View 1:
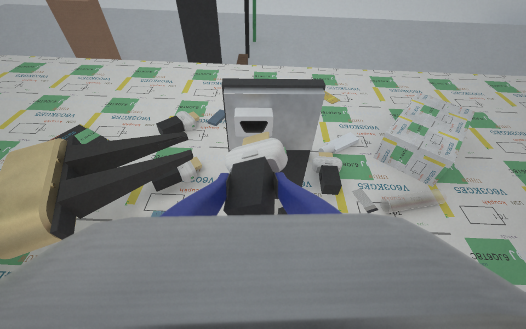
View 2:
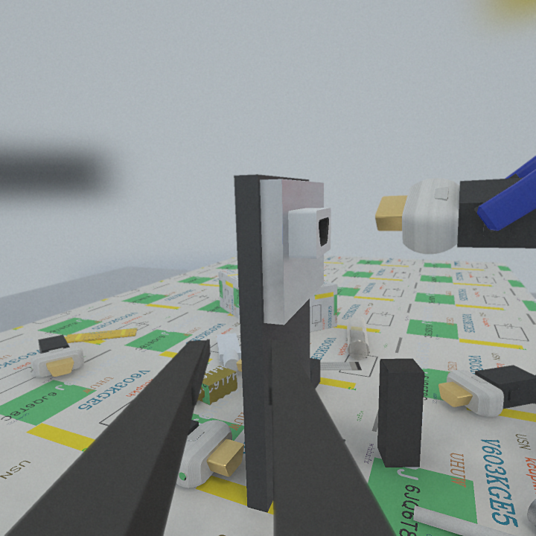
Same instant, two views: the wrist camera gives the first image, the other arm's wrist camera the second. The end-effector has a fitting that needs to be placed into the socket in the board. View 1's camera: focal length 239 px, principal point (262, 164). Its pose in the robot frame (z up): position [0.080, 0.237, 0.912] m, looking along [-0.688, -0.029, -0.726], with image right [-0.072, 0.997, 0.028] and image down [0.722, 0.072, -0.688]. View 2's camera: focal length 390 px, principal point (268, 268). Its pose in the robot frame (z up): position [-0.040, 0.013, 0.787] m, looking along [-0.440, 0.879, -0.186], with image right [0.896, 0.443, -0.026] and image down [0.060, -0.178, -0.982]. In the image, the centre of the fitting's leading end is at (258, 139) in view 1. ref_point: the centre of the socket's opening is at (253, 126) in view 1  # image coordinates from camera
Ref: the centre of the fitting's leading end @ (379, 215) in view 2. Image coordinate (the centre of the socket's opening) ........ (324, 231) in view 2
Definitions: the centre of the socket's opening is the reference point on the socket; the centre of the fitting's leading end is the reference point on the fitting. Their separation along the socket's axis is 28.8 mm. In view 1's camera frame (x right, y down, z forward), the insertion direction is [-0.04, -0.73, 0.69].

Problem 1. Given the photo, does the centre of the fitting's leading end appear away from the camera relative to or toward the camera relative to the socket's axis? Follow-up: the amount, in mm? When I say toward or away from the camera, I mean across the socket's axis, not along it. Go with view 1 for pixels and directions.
toward, 8.5 mm
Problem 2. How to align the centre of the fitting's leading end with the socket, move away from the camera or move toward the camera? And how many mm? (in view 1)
away, 8.5 mm
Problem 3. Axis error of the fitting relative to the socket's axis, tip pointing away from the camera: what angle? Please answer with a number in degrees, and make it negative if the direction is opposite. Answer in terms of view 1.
+1
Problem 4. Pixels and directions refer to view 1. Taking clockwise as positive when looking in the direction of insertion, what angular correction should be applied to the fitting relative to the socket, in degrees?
23°
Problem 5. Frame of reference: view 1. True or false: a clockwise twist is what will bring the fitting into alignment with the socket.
True
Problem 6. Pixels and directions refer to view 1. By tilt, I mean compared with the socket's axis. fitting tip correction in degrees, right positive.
-6
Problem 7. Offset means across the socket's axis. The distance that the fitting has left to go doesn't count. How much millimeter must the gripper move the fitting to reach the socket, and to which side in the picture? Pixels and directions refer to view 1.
3.8 mm to the left
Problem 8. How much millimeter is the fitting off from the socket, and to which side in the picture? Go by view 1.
3.8 mm to the right
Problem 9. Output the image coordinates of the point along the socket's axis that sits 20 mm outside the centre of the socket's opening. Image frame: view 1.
(254, 140)
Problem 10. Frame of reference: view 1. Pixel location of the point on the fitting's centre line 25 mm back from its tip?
(255, 159)
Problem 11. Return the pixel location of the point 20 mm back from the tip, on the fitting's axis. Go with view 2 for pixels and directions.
(420, 214)
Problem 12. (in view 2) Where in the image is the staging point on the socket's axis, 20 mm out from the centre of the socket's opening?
(361, 232)
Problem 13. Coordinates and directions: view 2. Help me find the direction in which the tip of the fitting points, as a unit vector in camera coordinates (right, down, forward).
[-0.90, -0.04, 0.43]
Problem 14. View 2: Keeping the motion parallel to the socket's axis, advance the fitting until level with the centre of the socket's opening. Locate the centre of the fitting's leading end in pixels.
(325, 215)
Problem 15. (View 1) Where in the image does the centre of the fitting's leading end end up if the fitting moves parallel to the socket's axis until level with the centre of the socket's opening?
(257, 119)
